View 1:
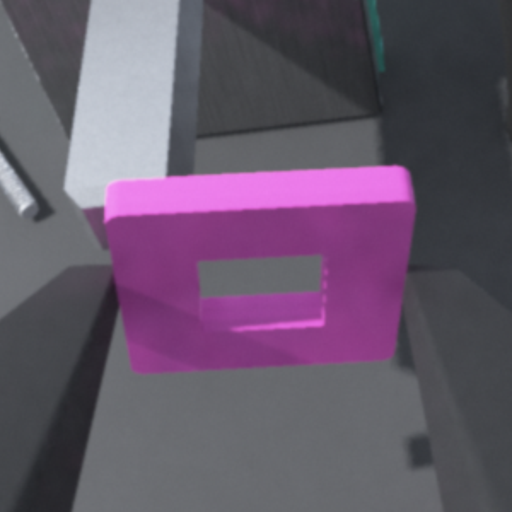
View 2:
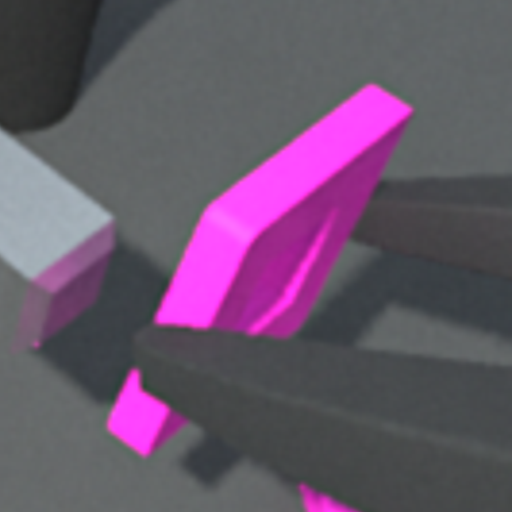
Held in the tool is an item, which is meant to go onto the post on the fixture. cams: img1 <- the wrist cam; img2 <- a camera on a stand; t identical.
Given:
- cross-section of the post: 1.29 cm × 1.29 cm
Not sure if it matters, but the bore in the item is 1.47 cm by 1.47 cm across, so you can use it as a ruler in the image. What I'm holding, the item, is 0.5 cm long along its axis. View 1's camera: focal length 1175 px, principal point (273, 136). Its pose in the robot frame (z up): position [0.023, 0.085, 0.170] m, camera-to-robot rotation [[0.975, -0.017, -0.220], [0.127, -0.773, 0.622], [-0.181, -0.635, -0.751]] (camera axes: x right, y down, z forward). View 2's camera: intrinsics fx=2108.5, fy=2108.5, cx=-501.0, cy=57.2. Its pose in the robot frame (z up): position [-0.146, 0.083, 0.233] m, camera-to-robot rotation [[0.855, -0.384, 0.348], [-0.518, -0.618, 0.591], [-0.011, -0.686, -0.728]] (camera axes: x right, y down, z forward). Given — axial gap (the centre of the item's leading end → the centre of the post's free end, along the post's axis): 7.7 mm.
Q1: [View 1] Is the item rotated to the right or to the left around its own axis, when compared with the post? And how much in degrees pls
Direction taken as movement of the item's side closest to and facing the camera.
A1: 10° right

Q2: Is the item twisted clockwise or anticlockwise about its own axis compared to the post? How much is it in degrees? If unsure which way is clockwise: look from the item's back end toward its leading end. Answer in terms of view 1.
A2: 10° clockwise

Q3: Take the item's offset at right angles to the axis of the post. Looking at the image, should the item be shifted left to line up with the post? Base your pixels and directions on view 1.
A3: Yes

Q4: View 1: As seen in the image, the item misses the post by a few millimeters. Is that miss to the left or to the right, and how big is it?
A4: To the right, 16.3 mm

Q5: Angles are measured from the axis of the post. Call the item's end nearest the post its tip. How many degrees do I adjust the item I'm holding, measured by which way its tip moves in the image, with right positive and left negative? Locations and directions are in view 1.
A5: 4°

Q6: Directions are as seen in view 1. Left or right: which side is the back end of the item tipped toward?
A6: Right

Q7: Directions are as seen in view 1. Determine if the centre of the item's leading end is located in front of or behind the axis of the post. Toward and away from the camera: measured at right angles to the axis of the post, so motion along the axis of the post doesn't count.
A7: In front

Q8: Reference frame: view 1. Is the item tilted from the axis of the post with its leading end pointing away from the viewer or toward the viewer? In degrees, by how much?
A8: 1° away

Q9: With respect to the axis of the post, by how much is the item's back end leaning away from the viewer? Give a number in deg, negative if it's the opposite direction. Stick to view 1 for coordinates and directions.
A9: -1
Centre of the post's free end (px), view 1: (127, 225)
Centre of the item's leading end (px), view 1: (259, 260)
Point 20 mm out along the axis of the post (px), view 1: (113, 368)
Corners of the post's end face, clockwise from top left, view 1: (81, 208), (154, 200), (172, 242), (103, 250)
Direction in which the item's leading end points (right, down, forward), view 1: [-0.06, -0.75, 0.66]
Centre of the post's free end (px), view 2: (74, 297)
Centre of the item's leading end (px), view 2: (239, 257)
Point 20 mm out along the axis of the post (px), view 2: (230, 423)
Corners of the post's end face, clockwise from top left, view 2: (53, 293), (112, 248), (95, 301), (37, 346)
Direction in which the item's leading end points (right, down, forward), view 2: [-0.67, -0.53, 0.52]
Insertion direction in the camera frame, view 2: [-0.62, -0.56, 0.54]
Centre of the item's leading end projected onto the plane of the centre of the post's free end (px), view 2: (181, 213)
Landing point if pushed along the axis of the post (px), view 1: (260, 208)
